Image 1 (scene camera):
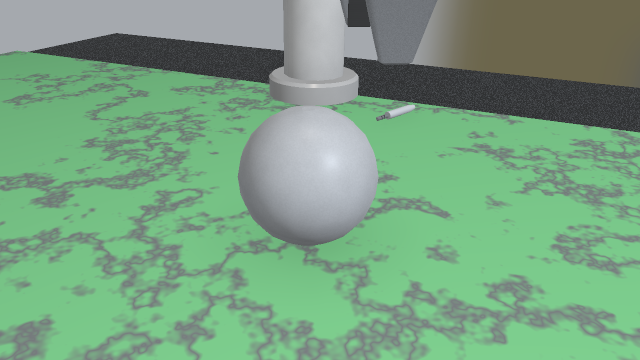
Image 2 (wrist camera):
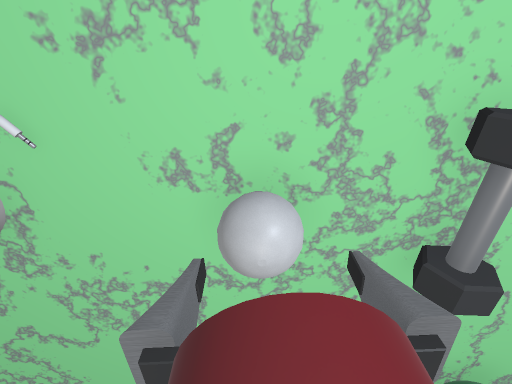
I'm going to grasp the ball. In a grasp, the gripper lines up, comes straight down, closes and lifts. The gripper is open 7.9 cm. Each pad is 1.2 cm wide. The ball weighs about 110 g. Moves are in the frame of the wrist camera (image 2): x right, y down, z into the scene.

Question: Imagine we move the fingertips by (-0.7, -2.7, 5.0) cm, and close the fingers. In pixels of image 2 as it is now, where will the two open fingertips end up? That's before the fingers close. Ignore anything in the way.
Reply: (208, 210) and (315, 205)

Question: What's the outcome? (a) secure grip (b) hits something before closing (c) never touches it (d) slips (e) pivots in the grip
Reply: d

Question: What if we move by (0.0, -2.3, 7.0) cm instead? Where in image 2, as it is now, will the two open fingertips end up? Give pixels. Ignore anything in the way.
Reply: (221, 213) and (318, 209)

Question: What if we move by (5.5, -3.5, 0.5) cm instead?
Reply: (302, 202) and (440, 196)

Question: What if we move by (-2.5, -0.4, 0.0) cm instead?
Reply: (160, 257) and (302, 251)

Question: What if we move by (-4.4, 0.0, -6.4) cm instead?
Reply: (31, 319) and (278, 308)
